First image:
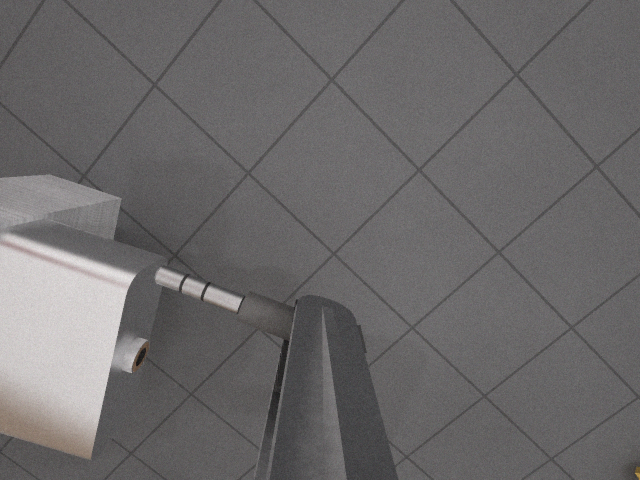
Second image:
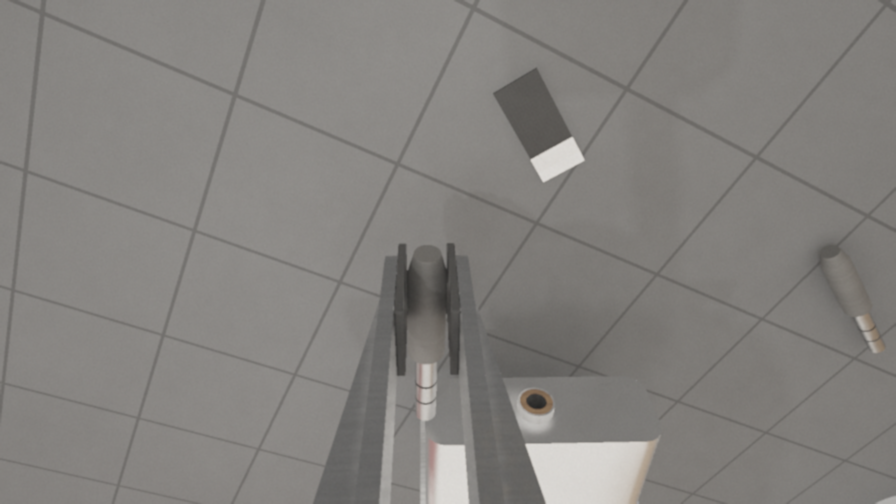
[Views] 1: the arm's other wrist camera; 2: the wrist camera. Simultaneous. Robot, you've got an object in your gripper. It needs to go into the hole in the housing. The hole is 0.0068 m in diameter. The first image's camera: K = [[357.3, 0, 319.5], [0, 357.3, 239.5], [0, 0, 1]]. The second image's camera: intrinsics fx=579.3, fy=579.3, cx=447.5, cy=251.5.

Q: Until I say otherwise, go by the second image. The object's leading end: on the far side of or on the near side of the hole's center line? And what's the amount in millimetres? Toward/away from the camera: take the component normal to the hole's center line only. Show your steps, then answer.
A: The second image: tip at (425, 413), hole at (536, 401)
The first image: tip at (158, 273), hole at (141, 356)
Let g be the gap along the axis, d the offset away from the second image's camera, and s the offset to the right in the second image
s ≈ -35.0 mm
In the second image it looks -10.2 mm out along the axis: 0.67 g + 0.73 d + 0.1 s = -10.2
In the first image it looks -6.3 mm out along the axis: 0.96 g + 0.25 d + 0.14 s = -6.3
Solving: g = 1.2 mm, d = -10.3 mm
Answer: 10.3 mm to the near side
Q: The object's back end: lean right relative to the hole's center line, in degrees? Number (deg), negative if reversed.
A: 1
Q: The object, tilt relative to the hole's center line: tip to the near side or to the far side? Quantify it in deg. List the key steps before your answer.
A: If it were straight, the object would be seen about 40° from end-on
It's seen about 35° from end-on
Its back end leans 40 - 35 = 5° to the near side, so its tip points to the far side
Answer: 5° to the far side
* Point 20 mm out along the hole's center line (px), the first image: (194, 373)
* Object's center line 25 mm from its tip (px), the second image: (426, 361)
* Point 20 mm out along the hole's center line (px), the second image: (543, 357)
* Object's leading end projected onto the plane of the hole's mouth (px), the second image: (425, 416)
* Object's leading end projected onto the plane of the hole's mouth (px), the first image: (154, 272)
